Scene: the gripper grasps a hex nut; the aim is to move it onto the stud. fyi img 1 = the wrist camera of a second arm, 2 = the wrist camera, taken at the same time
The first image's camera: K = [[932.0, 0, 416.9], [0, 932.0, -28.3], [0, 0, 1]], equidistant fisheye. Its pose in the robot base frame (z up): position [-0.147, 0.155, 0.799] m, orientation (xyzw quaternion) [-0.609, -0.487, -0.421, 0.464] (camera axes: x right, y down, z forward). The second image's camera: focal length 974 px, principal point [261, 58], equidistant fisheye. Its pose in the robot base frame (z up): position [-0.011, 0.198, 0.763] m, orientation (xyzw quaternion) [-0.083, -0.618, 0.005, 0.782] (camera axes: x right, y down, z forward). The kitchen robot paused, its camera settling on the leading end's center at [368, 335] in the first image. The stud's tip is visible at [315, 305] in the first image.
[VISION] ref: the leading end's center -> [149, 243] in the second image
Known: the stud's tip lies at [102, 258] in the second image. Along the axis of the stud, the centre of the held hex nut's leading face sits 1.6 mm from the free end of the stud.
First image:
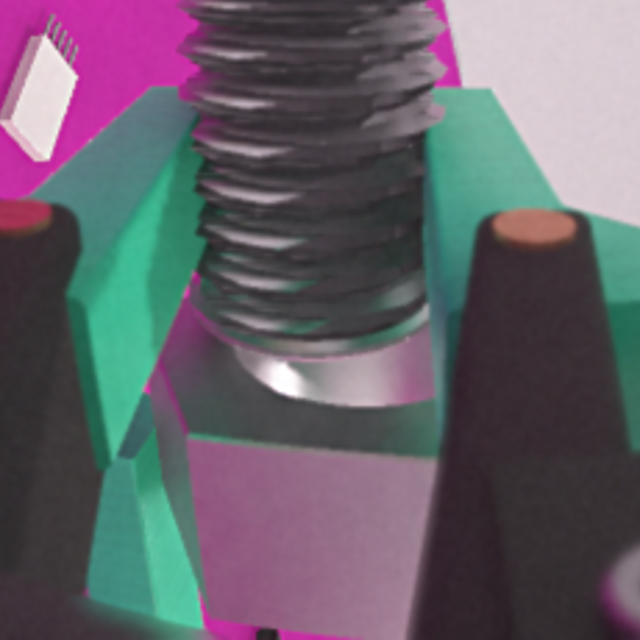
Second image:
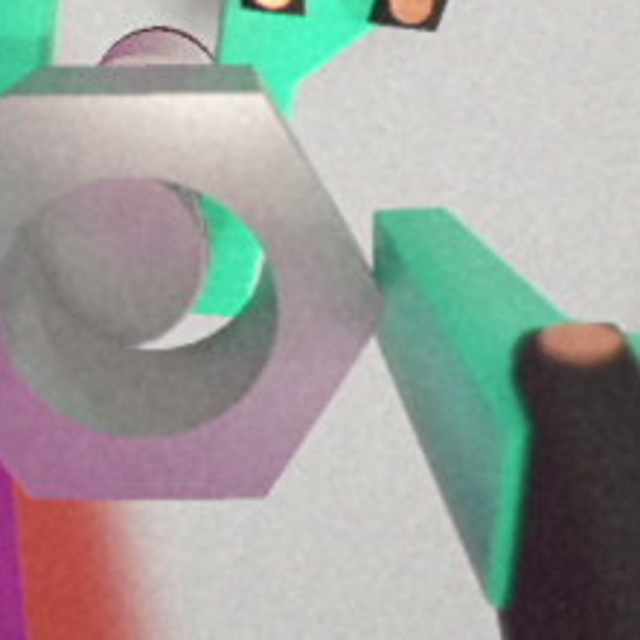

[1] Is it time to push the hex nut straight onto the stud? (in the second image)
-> No. Shift the hex nut 4.5 mm to the left and 3.7 mm away from the viewer. Then push it straight on.
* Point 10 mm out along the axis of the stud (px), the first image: [318, 394]
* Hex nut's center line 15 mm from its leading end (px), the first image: [369, 464]
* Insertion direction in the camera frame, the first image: [0.01, -0.99, -0.10]
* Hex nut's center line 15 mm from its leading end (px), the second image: [139, 292]
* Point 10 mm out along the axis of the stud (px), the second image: [91, 290]
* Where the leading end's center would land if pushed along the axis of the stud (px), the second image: [149, 238]
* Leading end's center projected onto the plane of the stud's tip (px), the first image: [367, 320]
